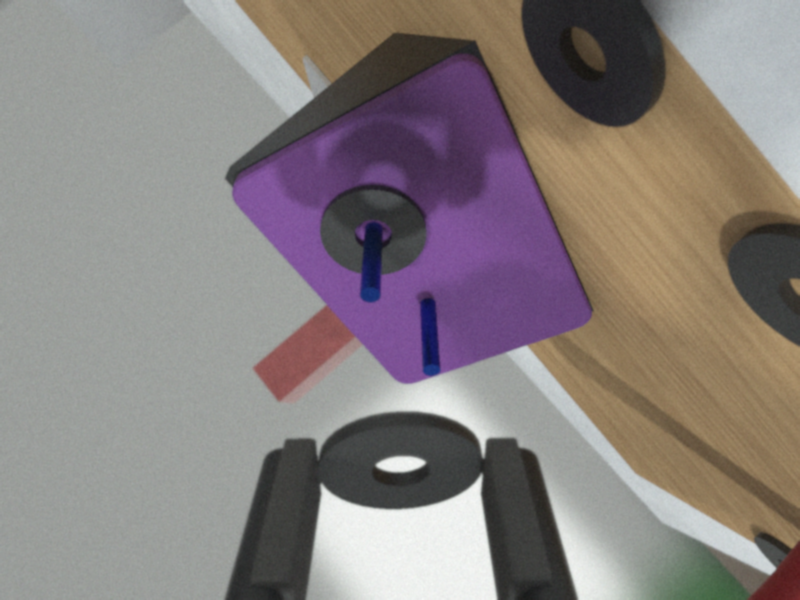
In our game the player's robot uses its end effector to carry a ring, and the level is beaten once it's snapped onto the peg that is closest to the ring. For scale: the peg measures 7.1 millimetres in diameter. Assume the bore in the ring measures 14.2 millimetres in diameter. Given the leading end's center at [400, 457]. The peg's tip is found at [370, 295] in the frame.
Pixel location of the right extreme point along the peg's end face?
[380, 295]
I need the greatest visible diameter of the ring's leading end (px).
162 px
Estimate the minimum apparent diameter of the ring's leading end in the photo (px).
85 px
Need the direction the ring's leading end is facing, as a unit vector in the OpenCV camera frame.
[-0.05, -0.69, 0.72]
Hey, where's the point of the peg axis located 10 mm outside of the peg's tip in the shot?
[369, 316]
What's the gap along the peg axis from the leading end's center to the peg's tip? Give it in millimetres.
62 mm
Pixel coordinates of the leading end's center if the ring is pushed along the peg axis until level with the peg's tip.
[400, 285]
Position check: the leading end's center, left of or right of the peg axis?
right
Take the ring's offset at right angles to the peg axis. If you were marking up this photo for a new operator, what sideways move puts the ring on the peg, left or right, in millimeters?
Left, 10 mm
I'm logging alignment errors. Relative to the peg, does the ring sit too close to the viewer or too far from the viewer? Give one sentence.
It sits too close to the viewer.
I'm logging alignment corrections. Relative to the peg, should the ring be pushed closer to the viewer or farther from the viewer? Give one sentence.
It should be pushed farther from the viewer.
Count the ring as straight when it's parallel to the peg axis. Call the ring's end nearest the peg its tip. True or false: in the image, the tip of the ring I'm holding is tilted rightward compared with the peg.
False
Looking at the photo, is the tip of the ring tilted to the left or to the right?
To the left.
